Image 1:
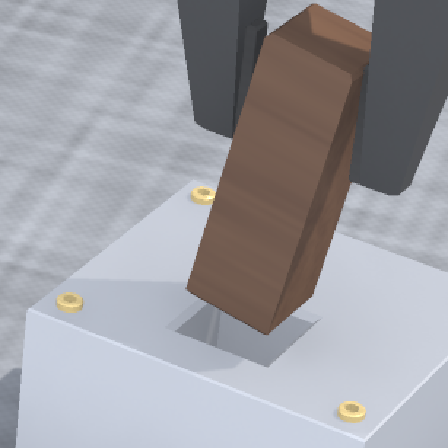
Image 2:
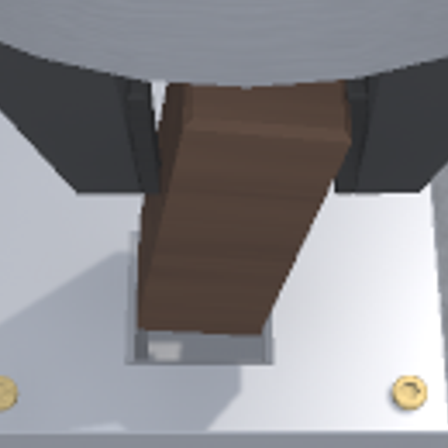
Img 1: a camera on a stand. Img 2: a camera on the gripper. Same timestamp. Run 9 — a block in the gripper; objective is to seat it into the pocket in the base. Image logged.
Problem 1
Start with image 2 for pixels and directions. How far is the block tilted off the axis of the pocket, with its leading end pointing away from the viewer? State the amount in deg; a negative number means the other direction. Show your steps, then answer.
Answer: Leading end at [197, 278]
30 mm back along its center line: [230, 176]
If it were straight, that would be at [188, 180]
The difference has a component of 1.0 px away from the viewer
At about 7.43 px/mm, that's 1.0 / 7.43 = 0.1 mm
Its top leans asin(0.1 / 30) = 0° that way
Answer: 0

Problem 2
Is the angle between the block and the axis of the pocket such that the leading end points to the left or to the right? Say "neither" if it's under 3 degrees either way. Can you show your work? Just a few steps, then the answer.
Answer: Leading end at [197, 278]
30 mm back along its center line: [230, 176]
If it were straight, that would be at [188, 180]
The difference has a component of 42.3 px to the right
At about 8.38 px/mm, that's 42.3 / 8.38 = 5.0 mm
Its top leans asin(5.0 / 30) = 10° that way, so its leading end points to the left
Answer: left

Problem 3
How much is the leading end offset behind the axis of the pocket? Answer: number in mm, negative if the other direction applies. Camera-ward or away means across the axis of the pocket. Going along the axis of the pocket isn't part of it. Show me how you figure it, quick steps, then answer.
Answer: Image 2: leading end at [197, 278], pocket at [199, 296]
Image 1: leading end at [248, 296], pocket at [244, 322]
Let g be the gap along the axis, d the offset away from image 2's camera, and s the offset to the right in image 2
s ≈ 0.0 mm
In image 2 it looks 2.5 mm out along the axis: 0.38 g + 0.93 d = 2.5
In image 1 it looks 4.6 mm out along the axis: 0.85 g + 0.5 d - 0.18 s = 4.6
Solving: g = 5.0 mm, d = 0.6 mm
Answer: 0.6
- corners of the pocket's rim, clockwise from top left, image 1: [173, 326], [224, 283], [313, 317], [264, 362]
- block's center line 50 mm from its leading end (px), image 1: [324, 63]
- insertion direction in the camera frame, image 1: [-0.10, 0.86, 0.50]
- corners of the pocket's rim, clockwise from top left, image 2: [137, 238], [263, 237], [264, 356], [133, 357]
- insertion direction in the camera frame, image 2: [0.03, 0.44, 0.90]
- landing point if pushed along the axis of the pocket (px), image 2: [199, 292]
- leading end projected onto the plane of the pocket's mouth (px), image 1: [245, 320]
